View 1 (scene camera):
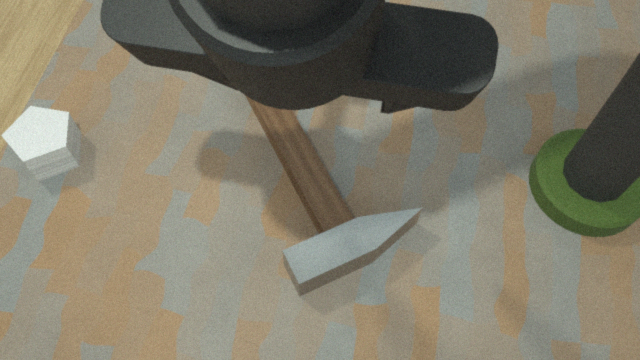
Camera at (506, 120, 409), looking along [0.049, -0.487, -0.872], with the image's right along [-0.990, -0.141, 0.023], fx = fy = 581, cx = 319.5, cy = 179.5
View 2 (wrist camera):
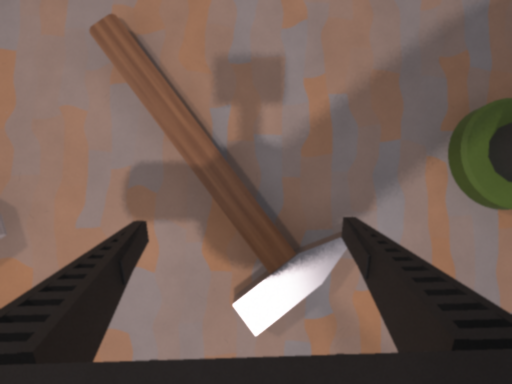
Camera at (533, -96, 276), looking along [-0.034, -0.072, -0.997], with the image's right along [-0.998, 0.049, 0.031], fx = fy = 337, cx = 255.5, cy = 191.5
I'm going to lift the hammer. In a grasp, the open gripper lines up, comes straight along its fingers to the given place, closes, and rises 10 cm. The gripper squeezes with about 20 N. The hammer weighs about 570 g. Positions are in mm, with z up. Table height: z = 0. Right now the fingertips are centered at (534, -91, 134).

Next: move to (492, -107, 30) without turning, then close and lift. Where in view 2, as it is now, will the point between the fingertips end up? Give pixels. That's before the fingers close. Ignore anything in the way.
(301, 198)

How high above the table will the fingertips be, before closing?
30 mm

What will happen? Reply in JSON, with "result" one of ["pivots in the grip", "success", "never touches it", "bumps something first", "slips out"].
{"result": "never touches it"}

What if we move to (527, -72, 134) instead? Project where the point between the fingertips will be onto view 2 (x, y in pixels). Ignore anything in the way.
(263, 273)

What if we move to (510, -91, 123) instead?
(298, 225)

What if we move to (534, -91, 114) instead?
(245, 227)

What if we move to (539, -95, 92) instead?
(235, 219)
